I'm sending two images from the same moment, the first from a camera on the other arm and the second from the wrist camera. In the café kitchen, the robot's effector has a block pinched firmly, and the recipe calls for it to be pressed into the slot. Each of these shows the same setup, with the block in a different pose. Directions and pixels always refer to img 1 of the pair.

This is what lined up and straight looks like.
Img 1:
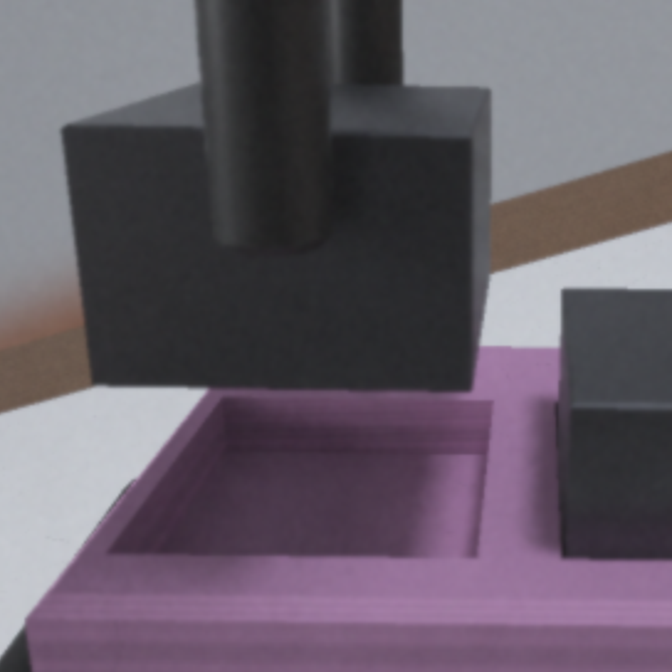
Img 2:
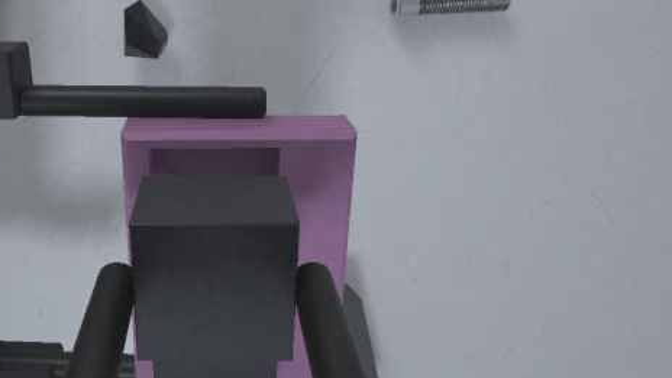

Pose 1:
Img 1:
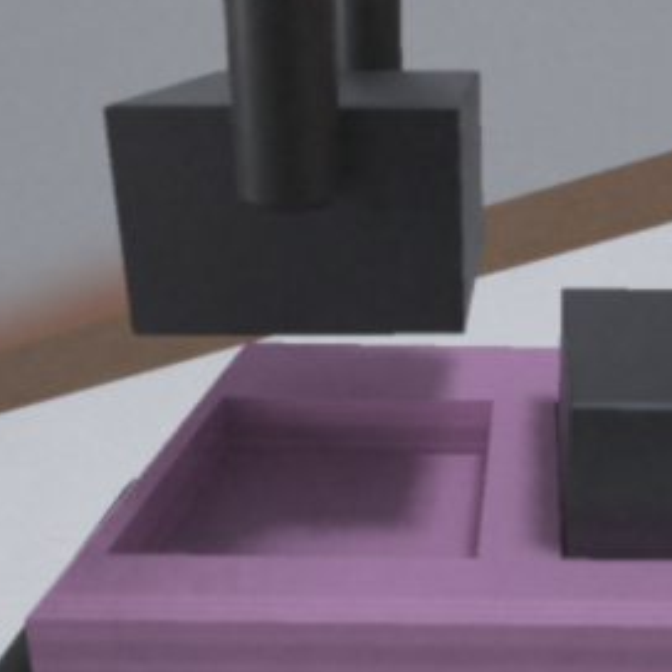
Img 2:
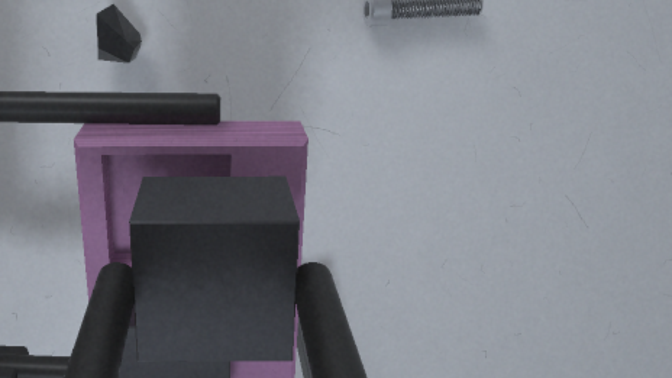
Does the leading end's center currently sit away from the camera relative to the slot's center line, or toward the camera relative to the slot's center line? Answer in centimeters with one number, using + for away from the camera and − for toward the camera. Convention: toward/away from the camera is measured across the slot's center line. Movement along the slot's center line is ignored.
1.2
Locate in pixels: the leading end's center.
(333, 285)
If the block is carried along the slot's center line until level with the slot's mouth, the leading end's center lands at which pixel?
(338, 414)
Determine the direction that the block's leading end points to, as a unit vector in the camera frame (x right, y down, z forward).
[0.00, 0.96, 0.28]

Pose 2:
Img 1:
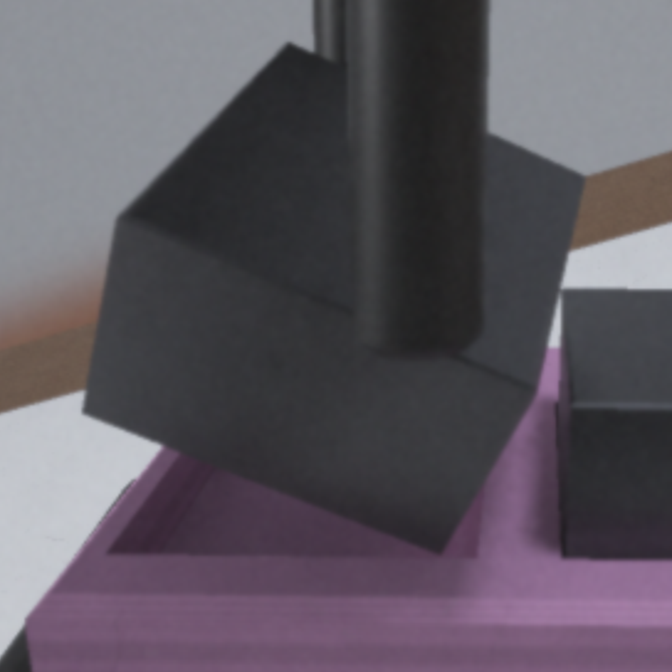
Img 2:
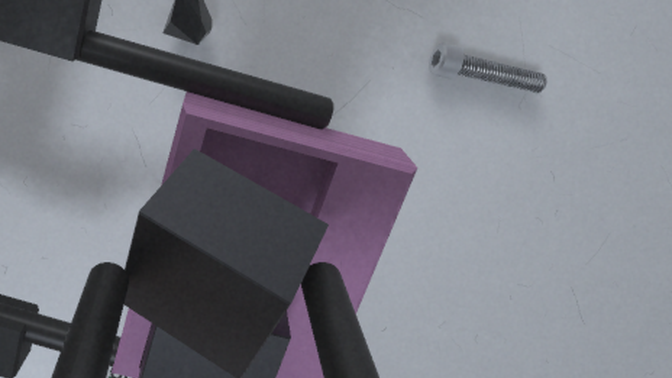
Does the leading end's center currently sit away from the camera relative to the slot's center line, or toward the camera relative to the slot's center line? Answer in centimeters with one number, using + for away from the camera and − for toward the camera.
-0.4
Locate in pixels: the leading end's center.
(327, 364)
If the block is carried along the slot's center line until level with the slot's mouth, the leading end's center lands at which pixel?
(332, 482)
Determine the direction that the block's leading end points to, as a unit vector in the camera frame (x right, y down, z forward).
[-0.39, 0.73, 0.57]

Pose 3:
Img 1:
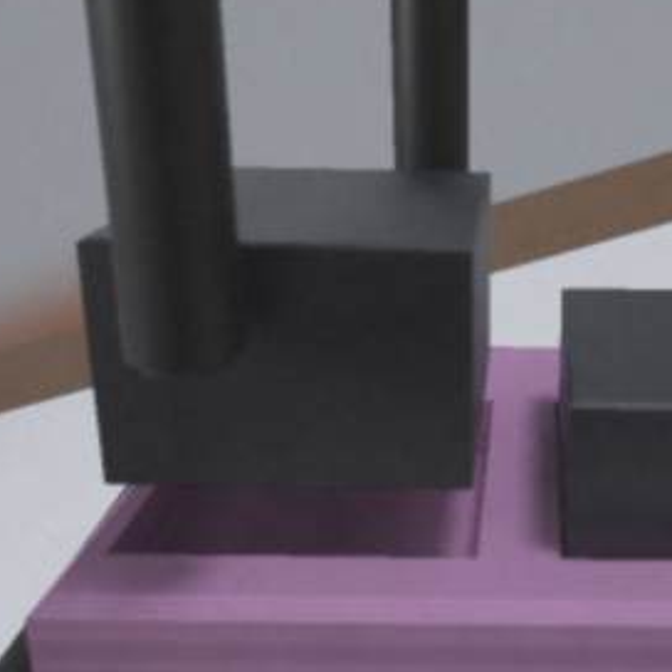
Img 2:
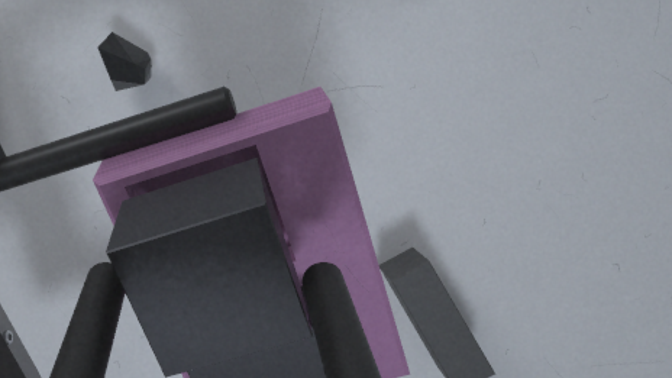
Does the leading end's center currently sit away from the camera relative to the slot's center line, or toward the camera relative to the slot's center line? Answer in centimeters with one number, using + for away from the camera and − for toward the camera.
0.0
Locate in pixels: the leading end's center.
(328, 410)
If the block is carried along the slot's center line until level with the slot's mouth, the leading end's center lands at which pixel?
(330, 465)
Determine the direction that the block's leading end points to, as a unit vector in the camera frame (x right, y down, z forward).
[-0.02, 0.96, 0.27]
